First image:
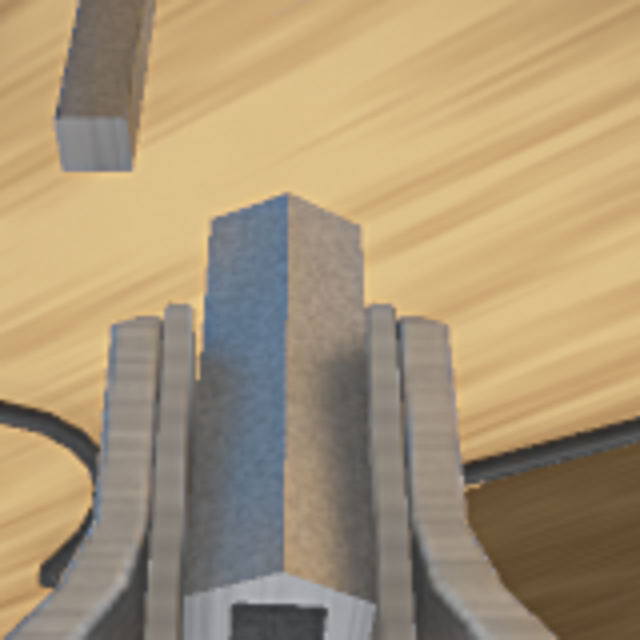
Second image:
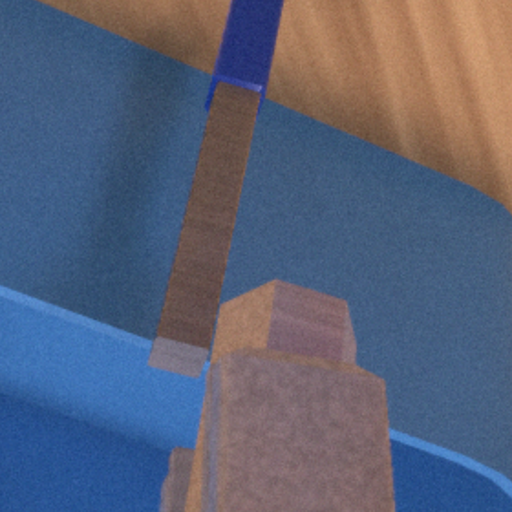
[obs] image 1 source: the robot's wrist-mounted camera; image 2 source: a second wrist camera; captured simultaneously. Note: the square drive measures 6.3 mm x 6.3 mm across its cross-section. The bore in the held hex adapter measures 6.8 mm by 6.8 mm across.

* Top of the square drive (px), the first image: (94, 146)
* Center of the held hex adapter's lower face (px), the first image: (283, 249)
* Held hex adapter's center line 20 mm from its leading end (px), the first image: (280, 439)
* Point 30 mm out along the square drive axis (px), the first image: (44, 434)
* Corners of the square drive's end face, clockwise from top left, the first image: (52, 119), (126, 118), (133, 172), (62, 172)
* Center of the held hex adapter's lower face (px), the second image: (289, 323)
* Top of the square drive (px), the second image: (177, 357)
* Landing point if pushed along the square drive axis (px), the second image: (293, 298)
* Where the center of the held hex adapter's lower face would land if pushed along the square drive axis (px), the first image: (284, 222)
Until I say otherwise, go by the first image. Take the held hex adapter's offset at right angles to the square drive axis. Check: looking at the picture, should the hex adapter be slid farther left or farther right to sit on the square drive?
Farther left
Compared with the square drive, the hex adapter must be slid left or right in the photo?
Left
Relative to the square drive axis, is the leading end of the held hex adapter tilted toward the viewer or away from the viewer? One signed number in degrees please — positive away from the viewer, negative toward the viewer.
-1.1
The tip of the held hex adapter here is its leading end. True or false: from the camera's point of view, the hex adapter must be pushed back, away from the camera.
False
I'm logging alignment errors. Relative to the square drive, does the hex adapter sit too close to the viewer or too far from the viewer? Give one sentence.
It sits too far from the viewer.
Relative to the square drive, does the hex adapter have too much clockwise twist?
Yes.
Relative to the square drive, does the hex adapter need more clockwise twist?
No.
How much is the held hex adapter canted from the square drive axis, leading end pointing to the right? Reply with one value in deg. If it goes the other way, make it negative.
-0.3
